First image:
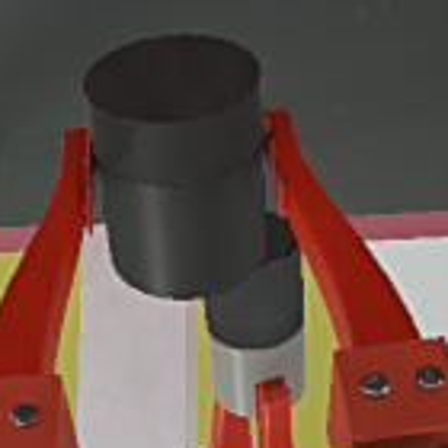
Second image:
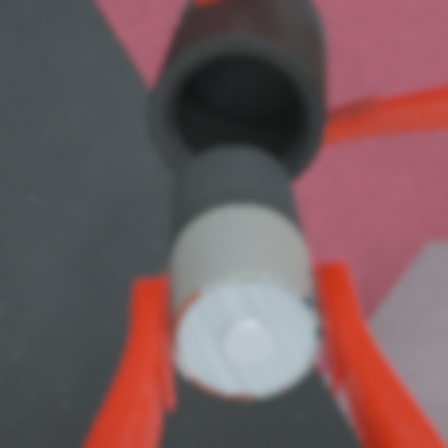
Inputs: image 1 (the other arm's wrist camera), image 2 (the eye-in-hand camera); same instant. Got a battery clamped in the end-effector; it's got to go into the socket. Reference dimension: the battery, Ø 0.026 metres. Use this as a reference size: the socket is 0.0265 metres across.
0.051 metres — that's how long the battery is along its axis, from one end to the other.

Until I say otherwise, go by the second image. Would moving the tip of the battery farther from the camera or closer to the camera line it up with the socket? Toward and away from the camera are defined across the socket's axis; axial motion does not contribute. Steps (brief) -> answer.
The second image: leading end at [233, 201], socket at [236, 121]
The first image: leading end at [249, 236], socket at [187, 247]
Let g be the gap along the axis, d the offset away from the second image's camera, and s the offset to the right in the second image
s ≈ 2.2 mm
In the second image it looks 16.7 mm out along the axis: 0.43 g + 0.9 d - 0.01 s = 16.7
In the first image it looks -1.2 mm out along the axis: 0.76 g - 0.34 d + 0.55 s = -1.2
Solving: g = 4.2 mm, d = 16.6 mm
=> Closer
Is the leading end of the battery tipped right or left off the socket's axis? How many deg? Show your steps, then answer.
Leading end at [233, 201]
50 mm back along its center line: [247, 339]
If it were straight, that would be at [209, 344]
The difference has a component of 36.0 px right
At about 5.85 px/mm, that's 36.0 / 5.85 = 6.2 mm
Its tail end leans asin(6.2 / 50) = 7° that way, so its leading end points left
=> 7° left
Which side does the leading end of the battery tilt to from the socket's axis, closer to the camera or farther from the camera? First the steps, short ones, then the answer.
If it were straight, the battery would be seen about 30° from end-on
It's seen about 28° from end-on
Its tail end leans 30 - 28 = 2° closer to the camera, so its leading end points farther from the camera
=> Farther
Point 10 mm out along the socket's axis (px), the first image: [190, 278]
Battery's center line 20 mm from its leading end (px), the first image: [253, 301]
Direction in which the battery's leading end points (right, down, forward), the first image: [-0.15, -0.90, -0.41]
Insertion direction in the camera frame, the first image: [-0.13, -0.84, -0.53]
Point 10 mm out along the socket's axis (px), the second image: [232, 142]
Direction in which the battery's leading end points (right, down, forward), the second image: [0.02, -0.56, 0.83]
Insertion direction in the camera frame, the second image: [0.15, -0.57, 0.81]
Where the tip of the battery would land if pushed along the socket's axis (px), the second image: [235, 192]
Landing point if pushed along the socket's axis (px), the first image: [248, 223]
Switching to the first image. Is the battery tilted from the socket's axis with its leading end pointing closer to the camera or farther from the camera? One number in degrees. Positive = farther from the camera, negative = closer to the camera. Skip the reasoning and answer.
7
